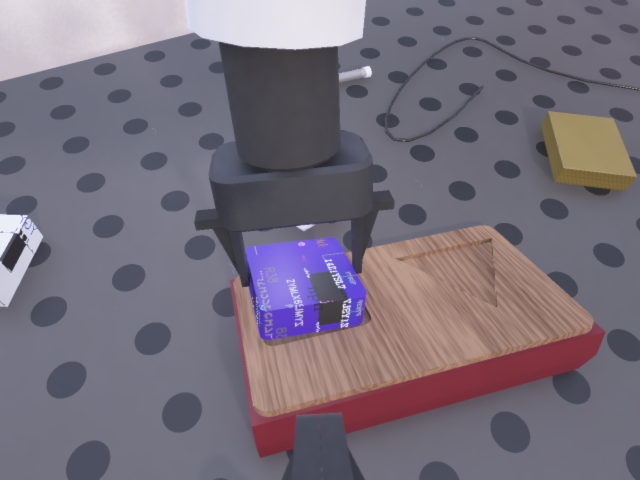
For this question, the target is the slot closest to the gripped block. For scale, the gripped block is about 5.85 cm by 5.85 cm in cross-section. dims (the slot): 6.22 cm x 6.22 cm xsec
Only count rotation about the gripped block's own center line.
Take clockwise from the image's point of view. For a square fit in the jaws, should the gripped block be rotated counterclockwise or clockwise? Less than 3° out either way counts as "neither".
Clockwise
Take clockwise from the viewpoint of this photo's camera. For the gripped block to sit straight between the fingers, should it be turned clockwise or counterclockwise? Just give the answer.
Clockwise
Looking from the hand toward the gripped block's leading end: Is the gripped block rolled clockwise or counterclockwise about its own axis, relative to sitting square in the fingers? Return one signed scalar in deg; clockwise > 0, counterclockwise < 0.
-9
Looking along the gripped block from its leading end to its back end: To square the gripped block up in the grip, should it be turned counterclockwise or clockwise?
Counterclockwise
